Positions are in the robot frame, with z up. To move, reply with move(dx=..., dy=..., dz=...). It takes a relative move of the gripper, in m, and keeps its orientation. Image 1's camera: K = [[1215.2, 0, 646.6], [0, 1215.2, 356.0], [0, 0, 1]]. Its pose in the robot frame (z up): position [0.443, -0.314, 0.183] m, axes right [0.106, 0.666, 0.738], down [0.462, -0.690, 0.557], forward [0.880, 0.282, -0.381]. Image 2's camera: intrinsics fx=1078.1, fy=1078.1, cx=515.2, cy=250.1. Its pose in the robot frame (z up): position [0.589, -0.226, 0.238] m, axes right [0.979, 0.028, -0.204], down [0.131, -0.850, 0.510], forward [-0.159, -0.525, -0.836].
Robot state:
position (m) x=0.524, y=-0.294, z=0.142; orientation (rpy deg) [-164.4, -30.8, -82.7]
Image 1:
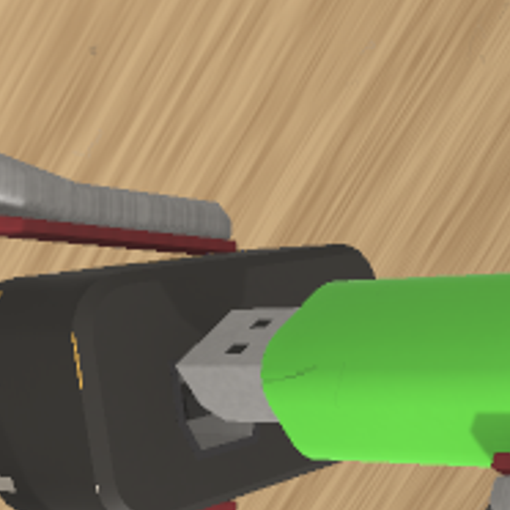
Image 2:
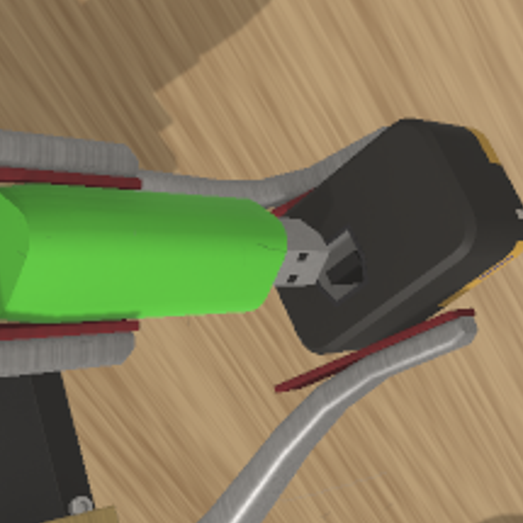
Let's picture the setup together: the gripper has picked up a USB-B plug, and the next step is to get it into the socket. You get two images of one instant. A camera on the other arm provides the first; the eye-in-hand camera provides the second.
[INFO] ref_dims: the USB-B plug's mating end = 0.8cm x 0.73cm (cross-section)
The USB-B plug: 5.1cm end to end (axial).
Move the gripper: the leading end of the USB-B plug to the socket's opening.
move(dx=0.005, dy=-0.002, dz=-0.001)

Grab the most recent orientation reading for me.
[-164.4, -30.8, -82.7]
